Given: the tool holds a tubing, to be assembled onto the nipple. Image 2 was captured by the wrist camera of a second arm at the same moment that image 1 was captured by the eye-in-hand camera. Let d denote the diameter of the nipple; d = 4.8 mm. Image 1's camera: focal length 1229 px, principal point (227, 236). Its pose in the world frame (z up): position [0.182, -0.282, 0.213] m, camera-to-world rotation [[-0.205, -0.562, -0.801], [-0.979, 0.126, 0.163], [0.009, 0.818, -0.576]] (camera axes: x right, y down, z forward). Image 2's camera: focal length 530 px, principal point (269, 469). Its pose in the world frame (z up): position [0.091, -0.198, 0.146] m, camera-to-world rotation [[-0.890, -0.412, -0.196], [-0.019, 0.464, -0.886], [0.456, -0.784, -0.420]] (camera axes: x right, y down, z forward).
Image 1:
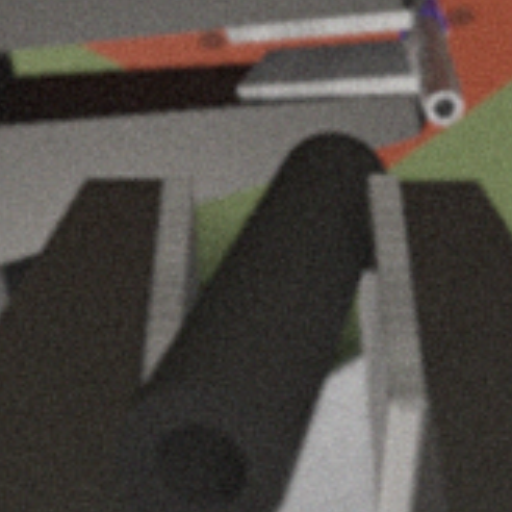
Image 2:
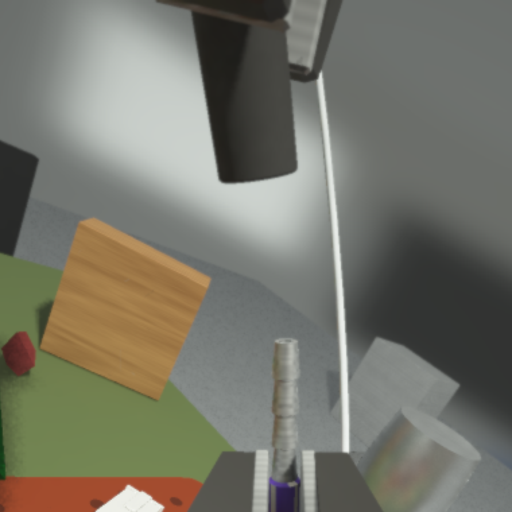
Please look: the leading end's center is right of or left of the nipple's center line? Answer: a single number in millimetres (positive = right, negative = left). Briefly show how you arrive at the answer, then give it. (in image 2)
Leading end at (258, 176), nipple at (286, 341)
Gap along the axis ≈ 23.2 mm
Pushed straight on, it lands at (260, 358)
Its miss has a component of 25.7 px left
Scale that way ≈ 6.45 px/mm
Offset = 25.7 / 6.45 = 4.0 mm
Final answer: -4.0
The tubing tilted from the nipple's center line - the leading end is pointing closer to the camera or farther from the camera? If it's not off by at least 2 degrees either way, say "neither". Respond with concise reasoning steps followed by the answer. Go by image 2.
If it were straight, the tubing would be seen about 93° from end-on
It's seen about 84° from end-on
Its rear end leans 93 - 84 = 9° closer to the camera, so its leading end points farther from the camera
Final answer: Farther
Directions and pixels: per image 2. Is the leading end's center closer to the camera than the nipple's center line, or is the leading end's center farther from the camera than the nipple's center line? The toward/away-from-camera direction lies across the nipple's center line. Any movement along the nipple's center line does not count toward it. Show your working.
Image 2: leading end at (258, 176), nipple at (286, 341)
Image 1: leading end at (334, 184), nipple at (444, 108)
Let g be the gap along the axis, d the offset away from image 2's camera, and s the offset to the right in image 2
s ≈ -4.0 mm
In image 2 it looks 20.2 mm out along the axis: 0.98 g + 0.21 d = 20.2
In image 1 it looks -11.1 mm across the axis (right is positive): 0.99 d - 0.12 s = -11.1
Solving: g = 23.1 mm, d = -11.7 mm
Final answer: Closer
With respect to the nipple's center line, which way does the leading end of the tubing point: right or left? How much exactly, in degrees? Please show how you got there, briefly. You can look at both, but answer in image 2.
Leading end at (258, 176)
10 mm back along its center line: (246, 78)
If it were straight, that would be at (257, 79)
The difference has a component of 10.9 px left
At about 8.58 px/mm, that's 10.9 / 8.58 = 1.3 mm
Its rear end leans asin(1.3 / 10) = 7° that way, so its leading end points right
Final answer: Right, 7 degrees
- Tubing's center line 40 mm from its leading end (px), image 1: (230, 403)
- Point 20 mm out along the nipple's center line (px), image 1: (465, 189)
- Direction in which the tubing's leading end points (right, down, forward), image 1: [0.24, -0.37, 0.90]
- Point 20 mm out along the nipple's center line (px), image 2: (287, 205)
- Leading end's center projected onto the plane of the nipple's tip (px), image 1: (329, 91)
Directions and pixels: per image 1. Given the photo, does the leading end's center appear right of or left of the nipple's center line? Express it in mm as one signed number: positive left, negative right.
11.6
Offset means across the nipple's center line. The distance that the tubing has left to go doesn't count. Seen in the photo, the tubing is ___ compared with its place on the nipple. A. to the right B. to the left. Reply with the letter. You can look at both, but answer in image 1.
B
